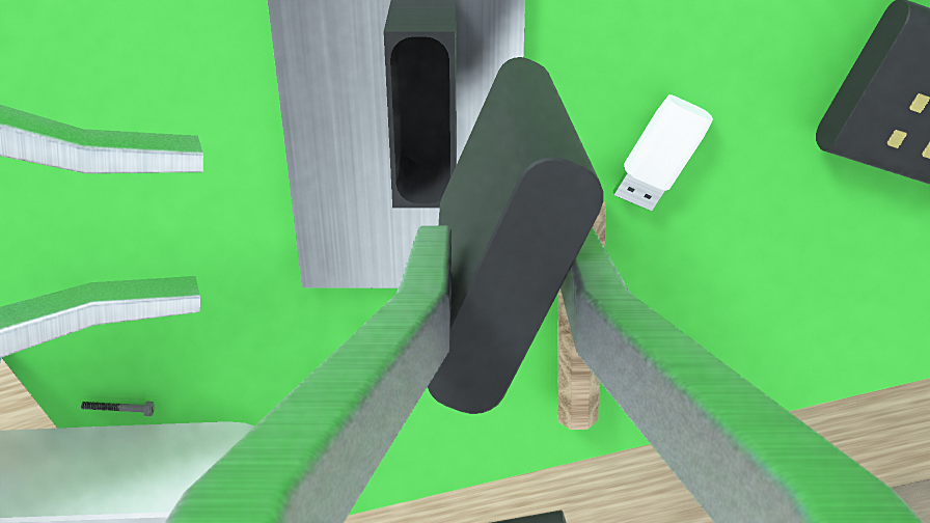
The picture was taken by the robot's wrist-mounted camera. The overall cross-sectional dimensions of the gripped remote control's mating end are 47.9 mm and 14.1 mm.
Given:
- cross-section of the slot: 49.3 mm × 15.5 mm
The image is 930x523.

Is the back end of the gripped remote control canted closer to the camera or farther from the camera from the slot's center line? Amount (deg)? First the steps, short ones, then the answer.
If it were straight, the gripped remote control would be seen about 26° from end-on
It's seen about 15° from end-on
Its back end leans 26 - 15 = 11° closer to the camera, so its leading end points farther from the camera
=> closer, 11 deg
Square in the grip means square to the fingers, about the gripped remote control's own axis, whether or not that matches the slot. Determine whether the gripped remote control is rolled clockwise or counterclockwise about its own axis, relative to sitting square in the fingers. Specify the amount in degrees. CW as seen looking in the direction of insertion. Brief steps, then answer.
Across its leading end, its midline runs from [470, 136] to [517, 156]
Square in the fingers, that would run from [468, 146] to [519, 146]
So it's rolled about 23° clockwise
=> clockwise, 23 deg
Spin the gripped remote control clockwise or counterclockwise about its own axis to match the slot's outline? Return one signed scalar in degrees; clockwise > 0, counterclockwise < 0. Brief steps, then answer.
Across its leading end, its midline runs from [470, 136] to [517, 156]
Matched to the slot, that would run from [468, 146] to [519, 146]
So it's rolled about 23° clockwise
=> -23
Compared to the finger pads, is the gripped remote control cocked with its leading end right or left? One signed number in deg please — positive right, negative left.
0
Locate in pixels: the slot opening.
[421, 124]
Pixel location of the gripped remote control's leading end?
[494, 146]
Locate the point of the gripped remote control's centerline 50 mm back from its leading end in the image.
[501, 208]
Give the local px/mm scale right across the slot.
3.7
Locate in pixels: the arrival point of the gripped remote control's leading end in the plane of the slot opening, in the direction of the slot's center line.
[492, 123]
